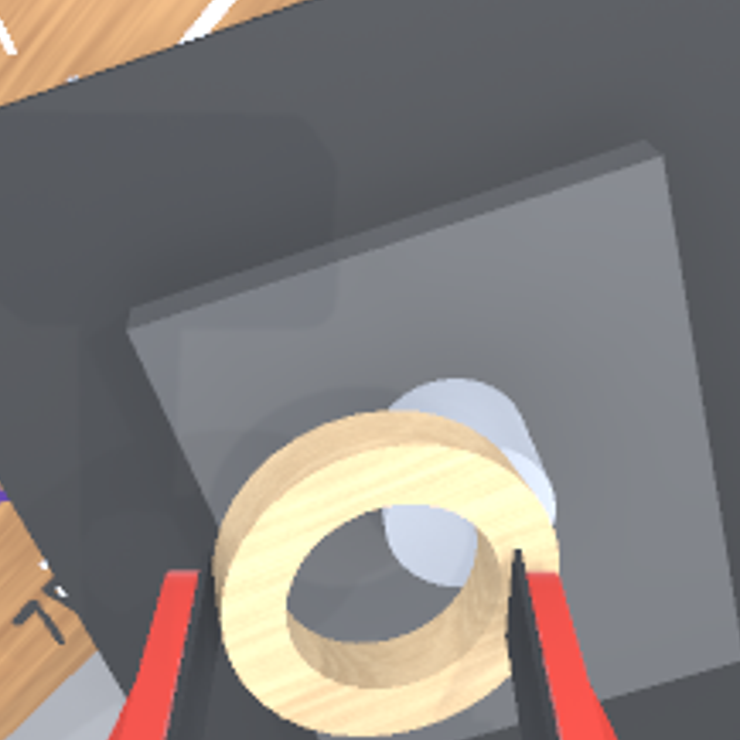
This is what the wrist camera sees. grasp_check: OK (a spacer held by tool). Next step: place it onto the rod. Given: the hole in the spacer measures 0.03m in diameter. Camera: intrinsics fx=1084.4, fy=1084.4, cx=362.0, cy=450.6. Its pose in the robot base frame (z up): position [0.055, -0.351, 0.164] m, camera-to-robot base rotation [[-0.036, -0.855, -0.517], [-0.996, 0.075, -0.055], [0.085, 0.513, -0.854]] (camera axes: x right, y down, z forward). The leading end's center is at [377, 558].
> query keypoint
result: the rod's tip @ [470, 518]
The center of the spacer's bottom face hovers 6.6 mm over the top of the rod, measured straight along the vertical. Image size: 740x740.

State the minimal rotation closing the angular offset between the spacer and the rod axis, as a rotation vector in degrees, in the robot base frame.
[-8, -3, 0]

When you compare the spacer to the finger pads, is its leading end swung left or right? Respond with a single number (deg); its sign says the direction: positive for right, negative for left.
-13

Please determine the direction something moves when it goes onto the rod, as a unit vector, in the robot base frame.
[0.00, 0.00, -1.00]

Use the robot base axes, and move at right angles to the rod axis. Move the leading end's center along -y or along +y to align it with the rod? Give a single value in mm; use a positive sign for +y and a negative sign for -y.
-14.7

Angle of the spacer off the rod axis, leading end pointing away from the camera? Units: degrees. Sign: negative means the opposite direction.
2

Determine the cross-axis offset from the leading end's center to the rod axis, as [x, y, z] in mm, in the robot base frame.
[0.9, -14.7, 0.0]

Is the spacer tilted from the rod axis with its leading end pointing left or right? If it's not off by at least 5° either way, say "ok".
left

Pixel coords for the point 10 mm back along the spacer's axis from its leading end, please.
[394, 597]

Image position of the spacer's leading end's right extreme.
[530, 509]

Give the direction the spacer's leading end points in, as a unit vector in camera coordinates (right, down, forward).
[-0.22, -0.45, 0.86]

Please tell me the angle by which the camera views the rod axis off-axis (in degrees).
36°

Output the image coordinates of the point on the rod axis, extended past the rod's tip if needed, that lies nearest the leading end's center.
[478, 545]

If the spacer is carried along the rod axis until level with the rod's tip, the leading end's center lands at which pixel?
[372, 531]
